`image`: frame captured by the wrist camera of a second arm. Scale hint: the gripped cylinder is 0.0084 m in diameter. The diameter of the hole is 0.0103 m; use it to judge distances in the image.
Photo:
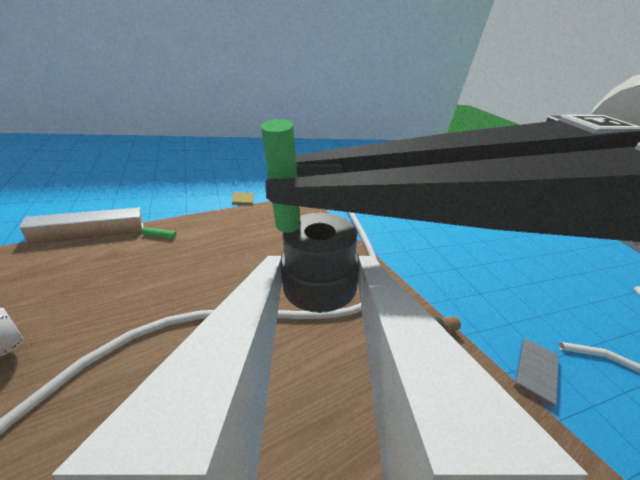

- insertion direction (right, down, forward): [0.00, 0.81, 0.58]
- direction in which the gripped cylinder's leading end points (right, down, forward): [0.02, 0.75, 0.66]
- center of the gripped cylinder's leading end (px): [288, 224]
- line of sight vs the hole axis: 56°
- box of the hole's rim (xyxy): [304, 222, 335, 240]
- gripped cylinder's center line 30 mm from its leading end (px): [278, 135]
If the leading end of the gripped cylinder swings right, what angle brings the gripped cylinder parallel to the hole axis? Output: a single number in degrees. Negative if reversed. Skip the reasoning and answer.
-1
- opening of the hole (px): [319, 231]
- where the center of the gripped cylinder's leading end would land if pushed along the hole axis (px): [288, 225]
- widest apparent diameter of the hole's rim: 32 px
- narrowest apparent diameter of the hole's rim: 18 px
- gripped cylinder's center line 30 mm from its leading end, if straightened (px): [281, 131]
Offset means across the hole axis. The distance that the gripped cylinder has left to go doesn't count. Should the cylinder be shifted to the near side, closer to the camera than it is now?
Yes
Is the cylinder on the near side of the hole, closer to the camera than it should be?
No
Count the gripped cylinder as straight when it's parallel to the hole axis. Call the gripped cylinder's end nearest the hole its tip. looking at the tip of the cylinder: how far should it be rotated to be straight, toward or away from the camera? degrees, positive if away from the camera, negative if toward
-6°
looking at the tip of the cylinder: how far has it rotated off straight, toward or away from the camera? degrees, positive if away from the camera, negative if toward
+6°
